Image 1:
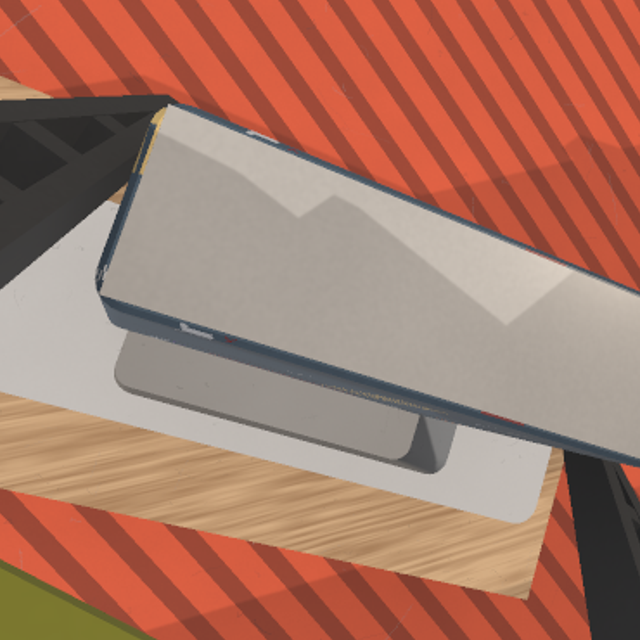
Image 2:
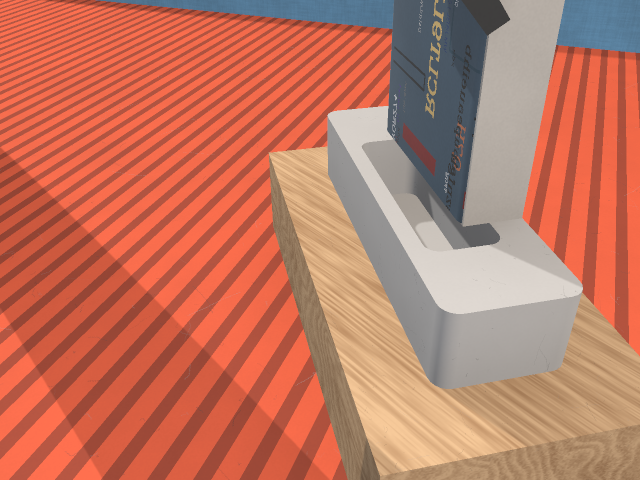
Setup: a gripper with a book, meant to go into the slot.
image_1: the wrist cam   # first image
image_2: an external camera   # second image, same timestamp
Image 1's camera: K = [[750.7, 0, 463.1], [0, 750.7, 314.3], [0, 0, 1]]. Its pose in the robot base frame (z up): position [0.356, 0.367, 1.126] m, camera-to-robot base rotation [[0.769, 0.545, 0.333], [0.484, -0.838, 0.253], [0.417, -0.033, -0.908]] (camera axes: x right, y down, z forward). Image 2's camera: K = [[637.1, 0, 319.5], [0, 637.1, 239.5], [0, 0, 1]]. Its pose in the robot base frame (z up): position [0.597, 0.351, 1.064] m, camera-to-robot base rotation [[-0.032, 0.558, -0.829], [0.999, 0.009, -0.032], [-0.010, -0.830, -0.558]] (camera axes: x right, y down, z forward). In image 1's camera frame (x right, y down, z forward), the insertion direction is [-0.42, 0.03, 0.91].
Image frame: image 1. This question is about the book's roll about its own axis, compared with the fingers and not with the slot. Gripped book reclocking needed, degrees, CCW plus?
-18°
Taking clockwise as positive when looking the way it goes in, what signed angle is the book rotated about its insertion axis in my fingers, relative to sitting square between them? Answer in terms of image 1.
-18°
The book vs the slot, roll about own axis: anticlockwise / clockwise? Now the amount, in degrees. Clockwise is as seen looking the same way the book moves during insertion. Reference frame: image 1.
Anticlockwise, 1 deg
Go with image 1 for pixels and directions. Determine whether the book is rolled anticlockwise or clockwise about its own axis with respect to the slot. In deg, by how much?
Anticlockwise, 1 deg
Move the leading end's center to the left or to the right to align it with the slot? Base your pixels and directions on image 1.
Right
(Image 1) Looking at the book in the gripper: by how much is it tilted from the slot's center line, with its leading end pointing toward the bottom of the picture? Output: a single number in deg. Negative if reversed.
0
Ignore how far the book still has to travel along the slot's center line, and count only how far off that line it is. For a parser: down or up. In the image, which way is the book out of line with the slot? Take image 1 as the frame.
up
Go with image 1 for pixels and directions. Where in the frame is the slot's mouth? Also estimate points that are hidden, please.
[306, 383]
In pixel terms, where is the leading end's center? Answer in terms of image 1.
[297, 327]
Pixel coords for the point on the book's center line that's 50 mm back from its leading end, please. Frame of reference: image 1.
[361, 322]
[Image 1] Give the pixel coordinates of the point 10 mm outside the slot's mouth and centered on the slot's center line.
[317, 385]
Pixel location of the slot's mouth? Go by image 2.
[422, 186]
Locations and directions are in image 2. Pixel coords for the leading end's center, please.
[446, 168]
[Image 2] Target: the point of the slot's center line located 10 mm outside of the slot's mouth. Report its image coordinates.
[424, 161]
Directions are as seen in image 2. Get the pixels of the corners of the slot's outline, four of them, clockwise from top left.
[358, 143], [418, 136], [505, 242], [428, 253]
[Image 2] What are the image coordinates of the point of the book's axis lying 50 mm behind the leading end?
[461, 31]
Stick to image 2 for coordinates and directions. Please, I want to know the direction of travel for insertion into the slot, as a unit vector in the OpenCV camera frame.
[0.01, 0.83, 0.56]
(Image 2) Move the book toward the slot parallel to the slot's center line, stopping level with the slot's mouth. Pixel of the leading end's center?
[445, 174]
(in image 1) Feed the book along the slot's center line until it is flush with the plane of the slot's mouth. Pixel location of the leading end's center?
[294, 327]
